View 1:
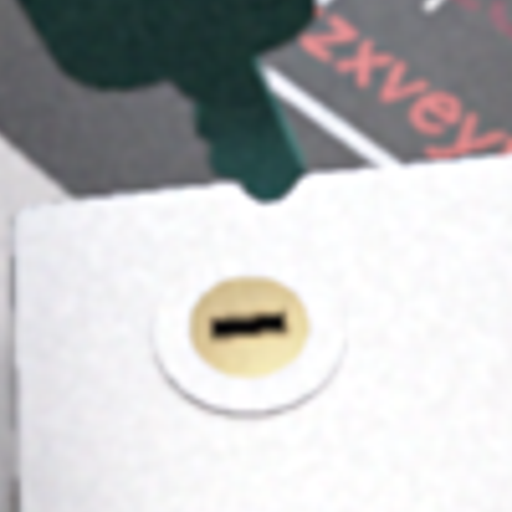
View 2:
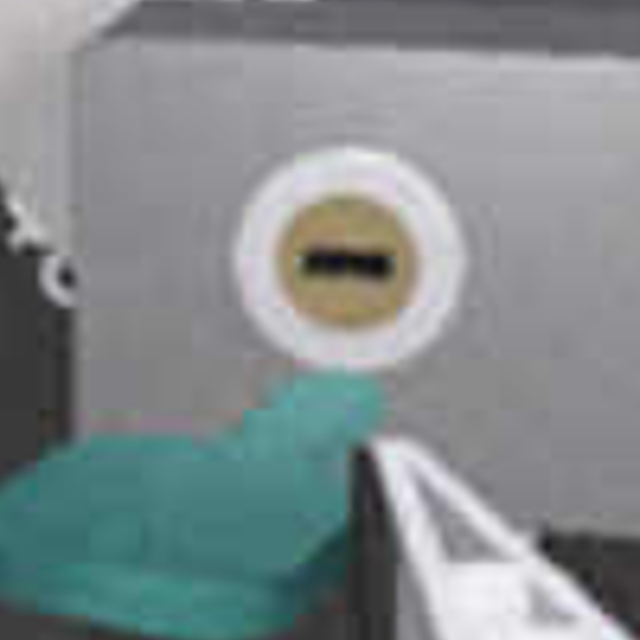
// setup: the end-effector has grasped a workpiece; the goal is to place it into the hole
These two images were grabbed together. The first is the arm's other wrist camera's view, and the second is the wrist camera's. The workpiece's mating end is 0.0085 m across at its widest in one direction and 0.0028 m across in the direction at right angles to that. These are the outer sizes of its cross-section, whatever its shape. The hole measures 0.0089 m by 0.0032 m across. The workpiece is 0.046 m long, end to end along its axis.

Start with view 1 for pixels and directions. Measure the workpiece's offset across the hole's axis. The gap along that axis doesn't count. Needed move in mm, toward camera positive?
-1.4 mm
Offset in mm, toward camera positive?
1.4 mm
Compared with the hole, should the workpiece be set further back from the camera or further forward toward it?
Further back
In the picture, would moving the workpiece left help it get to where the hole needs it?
Yes
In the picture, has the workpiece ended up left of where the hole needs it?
No
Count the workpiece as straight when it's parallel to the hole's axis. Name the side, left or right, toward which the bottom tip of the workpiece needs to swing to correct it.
left
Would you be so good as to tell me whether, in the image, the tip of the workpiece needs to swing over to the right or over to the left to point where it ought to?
It needs to swing 15° over to the left.
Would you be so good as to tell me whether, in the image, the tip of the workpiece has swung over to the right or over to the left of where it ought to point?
It has swung 15° over to the right.
